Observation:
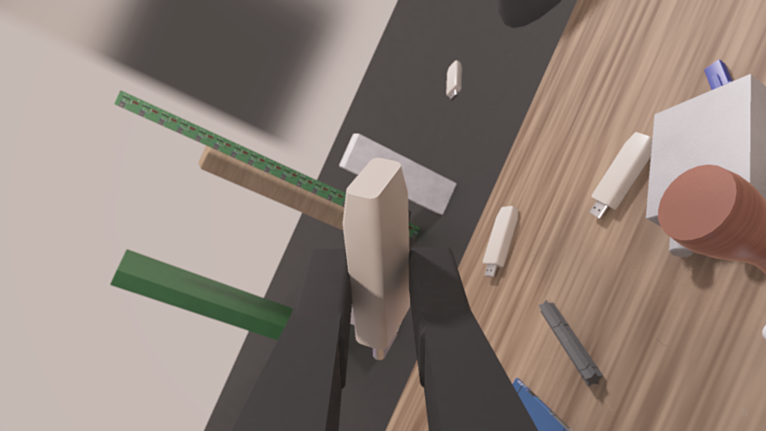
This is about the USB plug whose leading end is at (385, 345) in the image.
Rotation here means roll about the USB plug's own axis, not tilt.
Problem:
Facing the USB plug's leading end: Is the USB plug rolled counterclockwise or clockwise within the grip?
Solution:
counterclockwise
